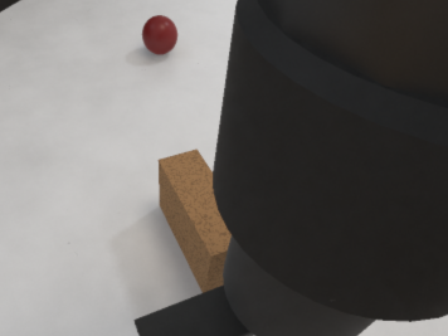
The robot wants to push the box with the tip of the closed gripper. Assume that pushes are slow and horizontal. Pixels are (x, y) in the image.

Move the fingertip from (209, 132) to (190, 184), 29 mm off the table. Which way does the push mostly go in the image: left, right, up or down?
down

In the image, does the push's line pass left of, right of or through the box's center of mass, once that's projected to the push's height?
Left of it

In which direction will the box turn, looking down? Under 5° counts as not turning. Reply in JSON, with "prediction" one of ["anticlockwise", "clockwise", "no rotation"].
{"prediction": "anticlockwise"}
